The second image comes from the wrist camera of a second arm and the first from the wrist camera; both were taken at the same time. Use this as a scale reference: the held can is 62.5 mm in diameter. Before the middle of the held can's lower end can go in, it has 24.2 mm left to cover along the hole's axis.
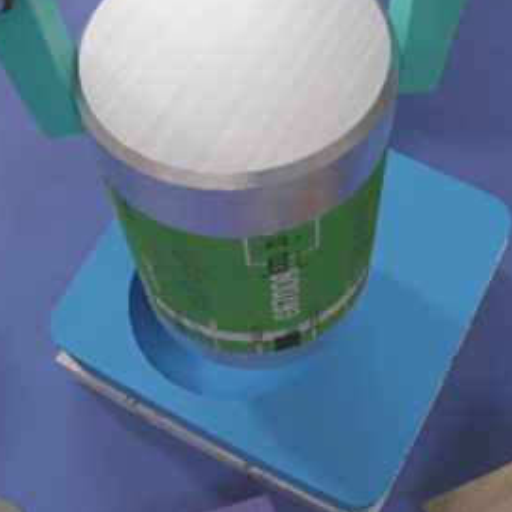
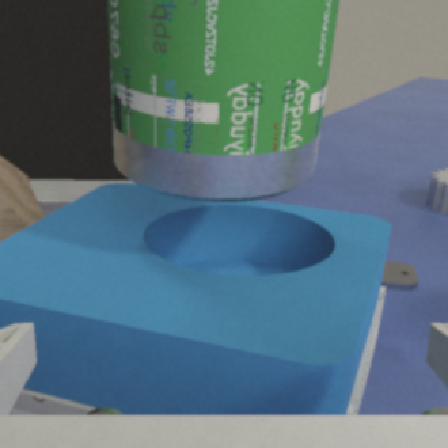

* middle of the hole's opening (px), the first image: (230, 298)
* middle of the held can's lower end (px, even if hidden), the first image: (256, 267)
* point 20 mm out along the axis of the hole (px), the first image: (224, 274)
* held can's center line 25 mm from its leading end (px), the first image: (251, 223)
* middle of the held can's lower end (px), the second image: (214, 165)
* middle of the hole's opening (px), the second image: (238, 235)
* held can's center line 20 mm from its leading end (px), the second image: (217, 99)
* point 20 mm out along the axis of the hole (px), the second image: (242, 177)
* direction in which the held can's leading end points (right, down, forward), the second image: [-0.03, 0.83, 0.56]
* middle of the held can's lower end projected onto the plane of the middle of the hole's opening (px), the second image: (211, 237)
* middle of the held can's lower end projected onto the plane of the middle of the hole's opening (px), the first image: (260, 295)
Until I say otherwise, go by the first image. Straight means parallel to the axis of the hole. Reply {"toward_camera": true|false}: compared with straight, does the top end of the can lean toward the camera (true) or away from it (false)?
{"toward_camera": false}
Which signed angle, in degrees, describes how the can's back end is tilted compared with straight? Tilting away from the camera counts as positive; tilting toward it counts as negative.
+5°
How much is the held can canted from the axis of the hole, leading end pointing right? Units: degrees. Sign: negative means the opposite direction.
-1
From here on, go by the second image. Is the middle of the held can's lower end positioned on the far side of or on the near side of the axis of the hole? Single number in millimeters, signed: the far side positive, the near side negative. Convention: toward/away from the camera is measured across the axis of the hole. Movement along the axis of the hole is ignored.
-2.4
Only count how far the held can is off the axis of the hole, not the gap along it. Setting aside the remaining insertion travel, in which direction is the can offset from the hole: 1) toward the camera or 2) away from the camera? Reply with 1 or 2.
1
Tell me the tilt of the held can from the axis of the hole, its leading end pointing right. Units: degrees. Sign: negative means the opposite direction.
-1
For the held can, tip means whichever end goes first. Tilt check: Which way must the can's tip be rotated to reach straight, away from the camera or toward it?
The tip must be rotated 5° toward the camera.
